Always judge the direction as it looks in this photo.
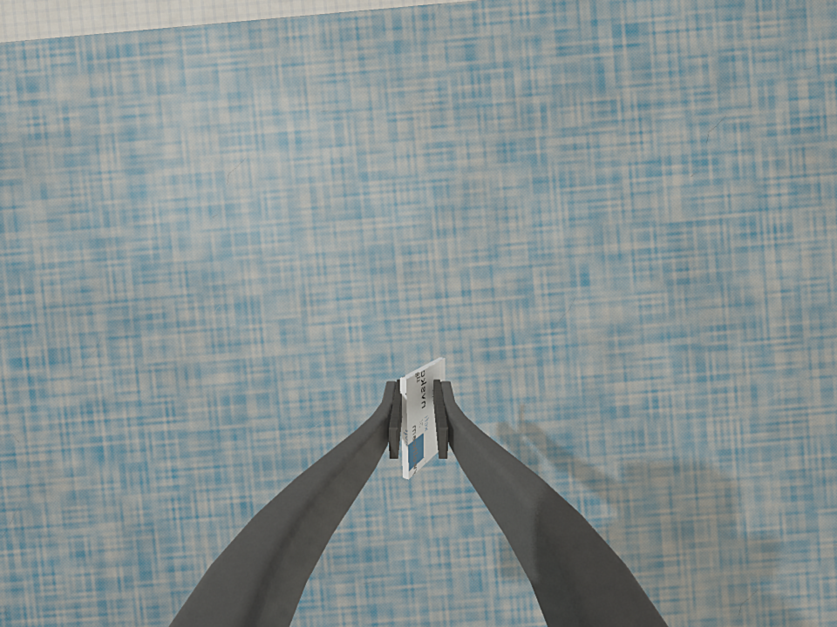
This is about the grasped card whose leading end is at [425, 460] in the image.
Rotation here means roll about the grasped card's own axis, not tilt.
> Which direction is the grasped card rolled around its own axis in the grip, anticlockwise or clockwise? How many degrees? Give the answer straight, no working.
32° clockwise
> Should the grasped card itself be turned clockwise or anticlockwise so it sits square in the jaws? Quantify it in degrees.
32° anticlockwise
